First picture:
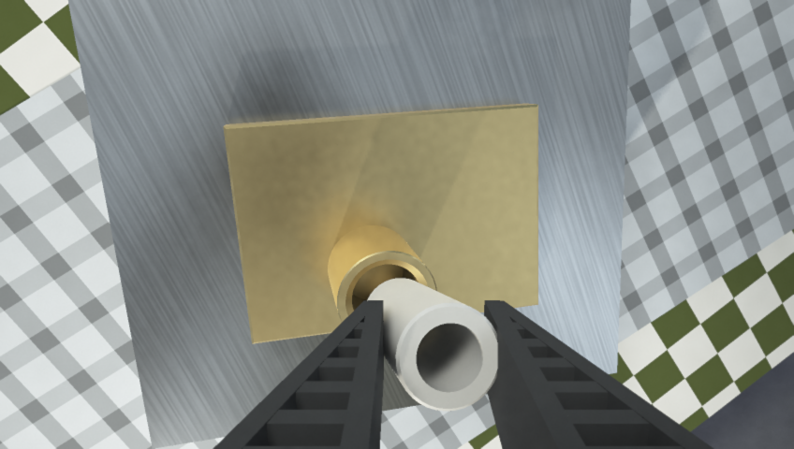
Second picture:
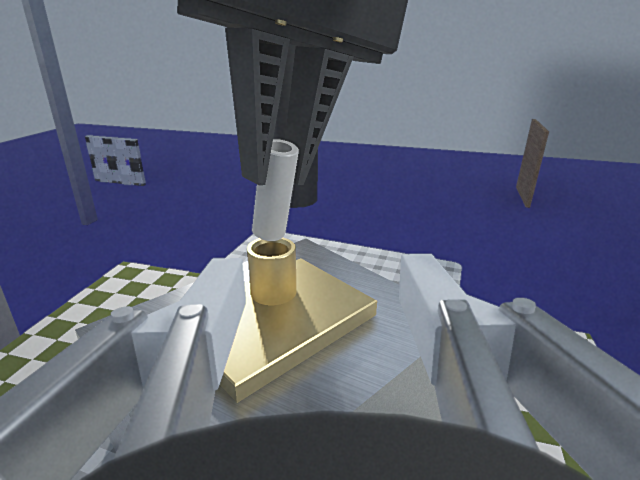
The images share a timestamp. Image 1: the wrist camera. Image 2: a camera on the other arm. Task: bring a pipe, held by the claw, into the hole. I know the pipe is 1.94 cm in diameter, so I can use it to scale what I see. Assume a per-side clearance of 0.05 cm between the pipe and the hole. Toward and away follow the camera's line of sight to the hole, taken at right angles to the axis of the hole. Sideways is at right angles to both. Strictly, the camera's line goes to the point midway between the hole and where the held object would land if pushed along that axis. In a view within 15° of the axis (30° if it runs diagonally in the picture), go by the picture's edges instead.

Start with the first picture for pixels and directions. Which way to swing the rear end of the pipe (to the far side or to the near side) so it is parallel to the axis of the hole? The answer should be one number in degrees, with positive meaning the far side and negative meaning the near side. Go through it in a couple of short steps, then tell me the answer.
Tip at (400, 314)
50 mm back along its center line: (445, 353)
If it were straight, that would be at (453, 413)
The difference has a component of 52.2 px to the near side
At about 4.7 px/mm, that's 52.2 / 4.7 = 11.1 mm
Its rear end leans asin(11.1 / 50) = 13° that way, so its tip points to the far side
So: 13
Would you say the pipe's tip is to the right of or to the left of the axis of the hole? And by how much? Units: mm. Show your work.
Tip at (400, 314), hole at (388, 300)
Gap along the axis ≈ 11.0 mm
Pushed straight in, it lands at (392, 299)
Its miss has a component of 4.2 px right
Scale that way ≈ 3.49 px/mm
Offset = 4.2 / 3.49 = 1.2 mm
So: 1.2 mm right
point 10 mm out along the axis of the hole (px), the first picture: (394, 313)
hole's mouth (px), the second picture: (271, 247)
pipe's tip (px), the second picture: (268, 231)
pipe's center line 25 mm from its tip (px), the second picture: (273, 194)
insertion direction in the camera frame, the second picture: [-0.01, 0.89, 0.45]
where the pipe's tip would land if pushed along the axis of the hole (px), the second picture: (269, 247)
